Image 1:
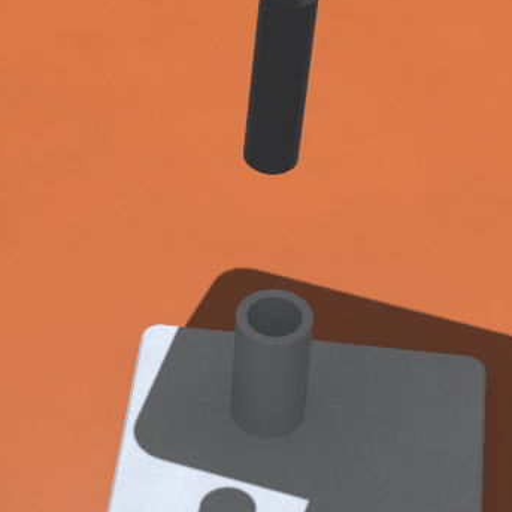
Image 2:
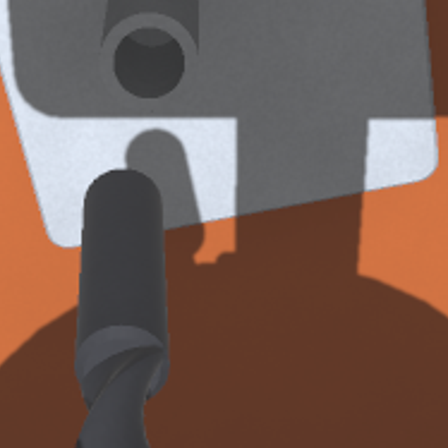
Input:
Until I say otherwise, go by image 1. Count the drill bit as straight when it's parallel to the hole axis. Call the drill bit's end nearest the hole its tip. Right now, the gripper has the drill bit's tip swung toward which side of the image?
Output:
Left
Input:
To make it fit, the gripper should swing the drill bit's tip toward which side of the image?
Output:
Right
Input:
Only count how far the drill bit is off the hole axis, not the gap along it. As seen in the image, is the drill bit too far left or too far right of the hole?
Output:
Too far left
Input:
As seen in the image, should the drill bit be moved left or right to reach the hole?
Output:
Right
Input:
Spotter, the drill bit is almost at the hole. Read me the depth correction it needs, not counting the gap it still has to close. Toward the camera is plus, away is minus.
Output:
-1.5 mm
